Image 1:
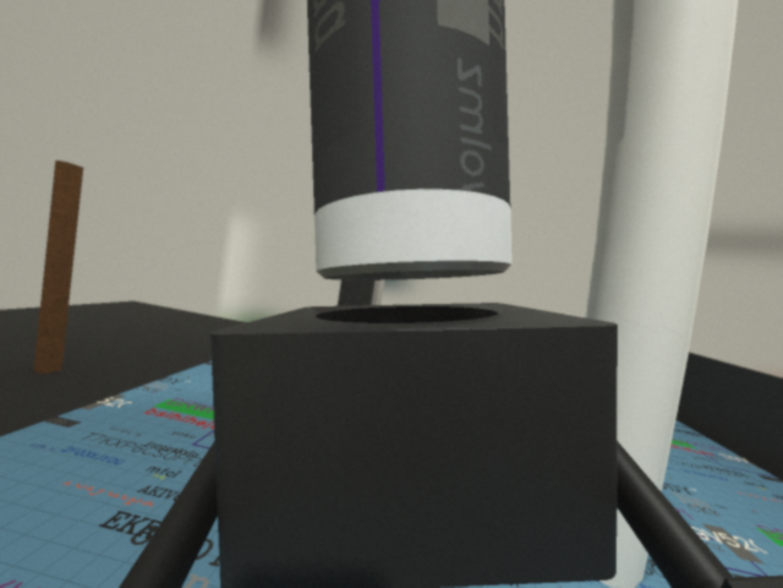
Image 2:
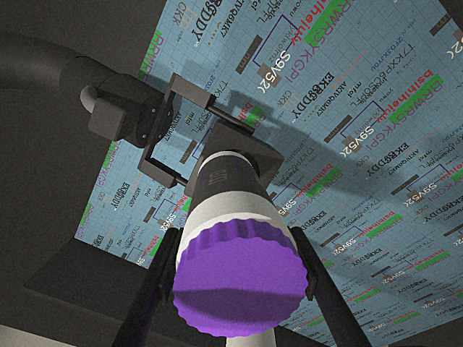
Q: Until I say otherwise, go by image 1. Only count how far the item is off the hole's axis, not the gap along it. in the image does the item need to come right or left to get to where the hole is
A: left
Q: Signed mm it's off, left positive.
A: -2.4 mm
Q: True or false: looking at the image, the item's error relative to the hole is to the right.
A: True
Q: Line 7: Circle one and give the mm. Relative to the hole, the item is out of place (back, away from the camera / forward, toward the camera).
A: Forward, toward the camera, 7.5 mm
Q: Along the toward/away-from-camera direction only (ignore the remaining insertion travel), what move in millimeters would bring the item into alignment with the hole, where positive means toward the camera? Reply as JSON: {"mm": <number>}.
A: {"mm": -7.5}
